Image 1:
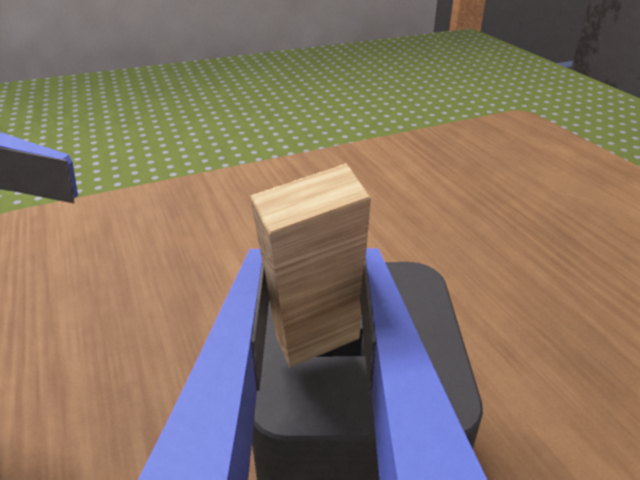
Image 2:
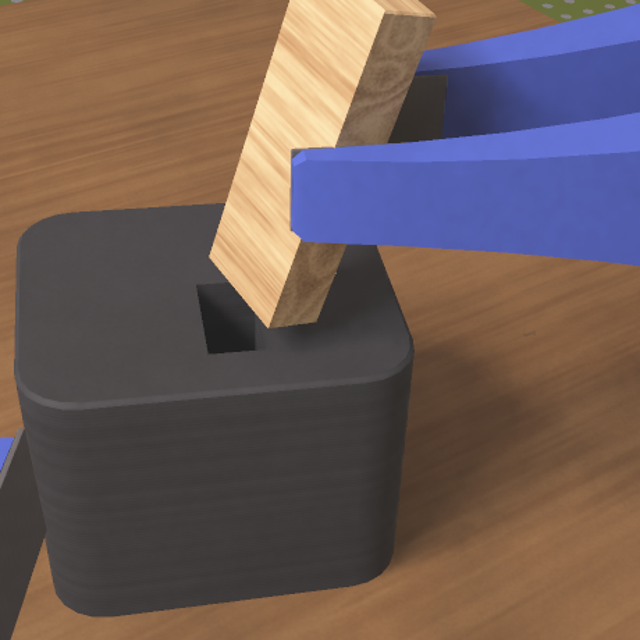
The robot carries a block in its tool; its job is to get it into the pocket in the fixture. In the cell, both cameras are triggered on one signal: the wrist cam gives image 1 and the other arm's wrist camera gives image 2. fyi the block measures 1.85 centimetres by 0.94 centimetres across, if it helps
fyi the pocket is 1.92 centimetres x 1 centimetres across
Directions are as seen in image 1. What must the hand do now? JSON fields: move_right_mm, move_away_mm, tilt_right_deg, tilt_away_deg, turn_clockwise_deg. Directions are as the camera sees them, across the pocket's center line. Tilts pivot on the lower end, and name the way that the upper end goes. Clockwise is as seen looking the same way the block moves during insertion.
{"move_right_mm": 2.6, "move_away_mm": 4.5, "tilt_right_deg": 1, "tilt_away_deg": 17, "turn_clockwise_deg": 24}
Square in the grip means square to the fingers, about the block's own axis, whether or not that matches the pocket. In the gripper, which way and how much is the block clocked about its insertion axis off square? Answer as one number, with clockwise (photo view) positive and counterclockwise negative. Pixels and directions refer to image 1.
-24°
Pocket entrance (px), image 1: (327, 342)
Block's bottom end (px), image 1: (317, 337)
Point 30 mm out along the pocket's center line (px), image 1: (328, 251)
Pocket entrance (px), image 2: (232, 315)
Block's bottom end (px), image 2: (261, 290)
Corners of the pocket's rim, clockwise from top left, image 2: (195, 284), (254, 280), (271, 349), (208, 354)
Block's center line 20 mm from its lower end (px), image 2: (299, 184)
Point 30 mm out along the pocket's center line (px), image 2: (228, 152)
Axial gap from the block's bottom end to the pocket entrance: 6.5 mm
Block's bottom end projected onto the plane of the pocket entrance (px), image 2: (261, 323)
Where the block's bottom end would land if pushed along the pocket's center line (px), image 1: (317, 355)
